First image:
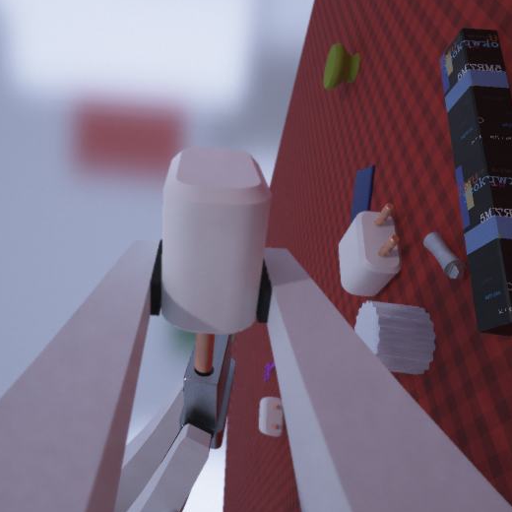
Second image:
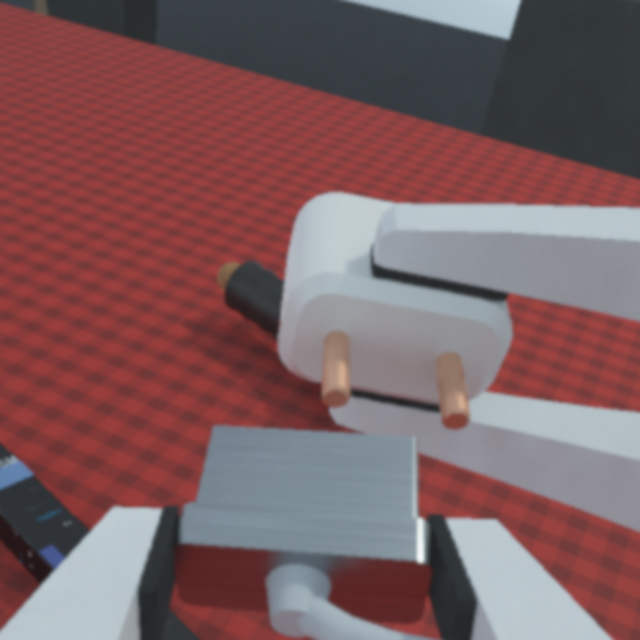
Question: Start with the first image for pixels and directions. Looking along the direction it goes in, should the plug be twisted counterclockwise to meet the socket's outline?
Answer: No.
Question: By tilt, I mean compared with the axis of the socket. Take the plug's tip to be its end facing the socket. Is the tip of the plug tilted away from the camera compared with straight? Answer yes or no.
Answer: no
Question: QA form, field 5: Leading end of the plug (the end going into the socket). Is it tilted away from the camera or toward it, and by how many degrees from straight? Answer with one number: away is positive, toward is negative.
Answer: -2°
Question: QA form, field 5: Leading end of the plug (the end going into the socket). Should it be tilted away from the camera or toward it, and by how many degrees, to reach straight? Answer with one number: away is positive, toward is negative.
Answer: 2°
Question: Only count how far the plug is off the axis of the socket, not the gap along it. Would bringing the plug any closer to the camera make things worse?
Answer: Yes
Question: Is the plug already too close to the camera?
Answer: Yes
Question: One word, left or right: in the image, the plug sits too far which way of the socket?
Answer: left
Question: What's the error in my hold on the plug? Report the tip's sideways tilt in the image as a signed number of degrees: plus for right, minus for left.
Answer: -3°
